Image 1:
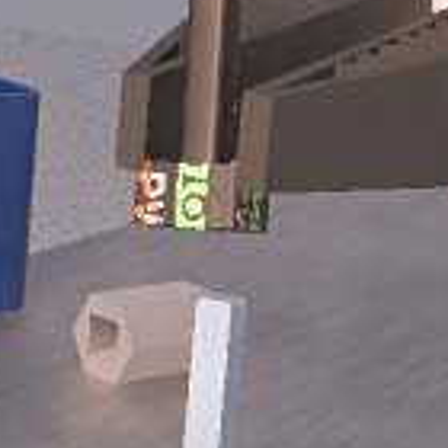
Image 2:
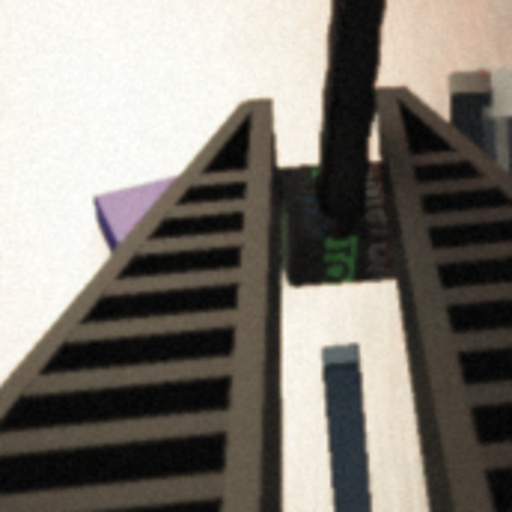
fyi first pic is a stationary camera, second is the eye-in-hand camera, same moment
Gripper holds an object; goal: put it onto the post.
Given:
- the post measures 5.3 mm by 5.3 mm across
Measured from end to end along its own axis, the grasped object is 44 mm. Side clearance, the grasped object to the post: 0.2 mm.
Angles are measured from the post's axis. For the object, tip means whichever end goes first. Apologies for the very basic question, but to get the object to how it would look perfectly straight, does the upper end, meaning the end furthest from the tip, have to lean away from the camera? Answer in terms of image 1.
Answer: No
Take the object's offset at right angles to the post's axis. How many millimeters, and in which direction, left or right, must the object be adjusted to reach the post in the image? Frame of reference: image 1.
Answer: 4 mm, right
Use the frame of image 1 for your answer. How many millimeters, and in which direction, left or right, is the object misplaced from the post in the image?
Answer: 4 mm, left
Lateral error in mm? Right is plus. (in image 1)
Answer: -4 mm
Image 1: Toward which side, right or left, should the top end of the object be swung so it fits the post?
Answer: right
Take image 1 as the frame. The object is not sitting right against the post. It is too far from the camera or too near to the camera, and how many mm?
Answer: Too near to the camera, by 7 mm.
